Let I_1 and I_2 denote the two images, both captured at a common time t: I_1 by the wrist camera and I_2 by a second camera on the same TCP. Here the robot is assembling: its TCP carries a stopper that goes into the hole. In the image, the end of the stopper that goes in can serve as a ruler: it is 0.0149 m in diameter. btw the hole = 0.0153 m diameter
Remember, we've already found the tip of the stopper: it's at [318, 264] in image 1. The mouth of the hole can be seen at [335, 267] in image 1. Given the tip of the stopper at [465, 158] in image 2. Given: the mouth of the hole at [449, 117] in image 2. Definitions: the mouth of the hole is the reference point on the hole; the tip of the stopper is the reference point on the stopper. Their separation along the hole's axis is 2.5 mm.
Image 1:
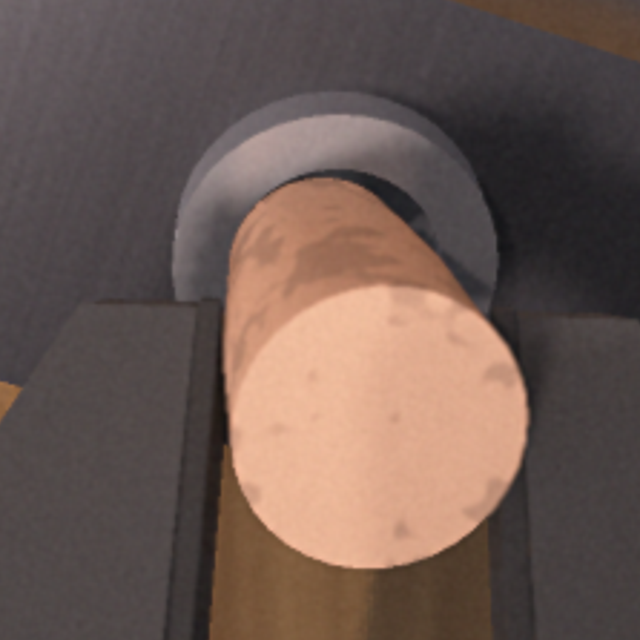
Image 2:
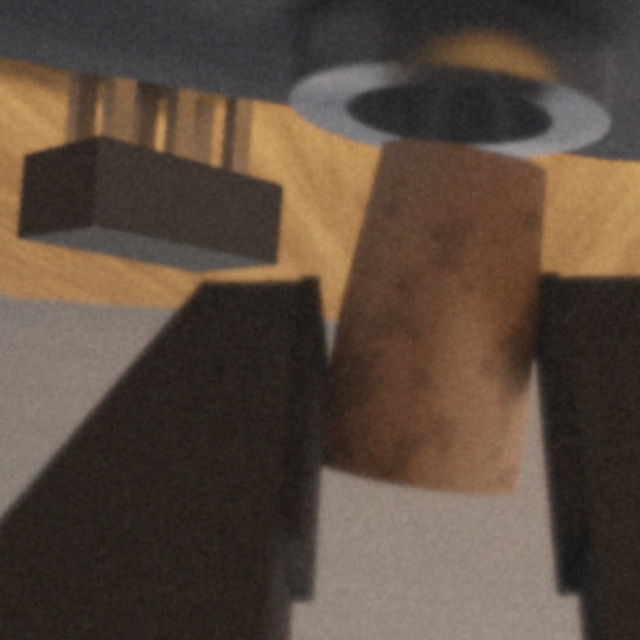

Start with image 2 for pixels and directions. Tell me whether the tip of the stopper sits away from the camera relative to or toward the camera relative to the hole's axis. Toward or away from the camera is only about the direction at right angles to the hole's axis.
away
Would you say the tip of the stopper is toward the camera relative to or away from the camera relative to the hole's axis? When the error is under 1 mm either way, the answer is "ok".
away
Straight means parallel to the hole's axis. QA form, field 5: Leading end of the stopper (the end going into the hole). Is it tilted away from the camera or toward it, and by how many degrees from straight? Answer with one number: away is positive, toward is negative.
-6°
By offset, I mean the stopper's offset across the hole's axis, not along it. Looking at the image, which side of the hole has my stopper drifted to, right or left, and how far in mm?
Right, 1 mm
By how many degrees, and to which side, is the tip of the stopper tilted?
5° to the right
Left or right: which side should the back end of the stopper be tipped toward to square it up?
Right
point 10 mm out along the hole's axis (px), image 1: [344, 340]
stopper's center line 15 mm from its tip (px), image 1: [353, 356]
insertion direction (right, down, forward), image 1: [-0.03, -0.25, 0.97]
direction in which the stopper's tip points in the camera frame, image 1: [-0.12, -0.14, 0.98]
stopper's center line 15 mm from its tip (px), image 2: [433, 356]
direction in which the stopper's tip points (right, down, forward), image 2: [0.16, -0.99, -0.05]
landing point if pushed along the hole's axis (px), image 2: [467, 124]
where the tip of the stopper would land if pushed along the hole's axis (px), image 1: [317, 247]
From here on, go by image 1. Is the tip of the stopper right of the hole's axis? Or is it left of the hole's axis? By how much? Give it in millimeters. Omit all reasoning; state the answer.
1 mm left
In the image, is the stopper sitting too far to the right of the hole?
No
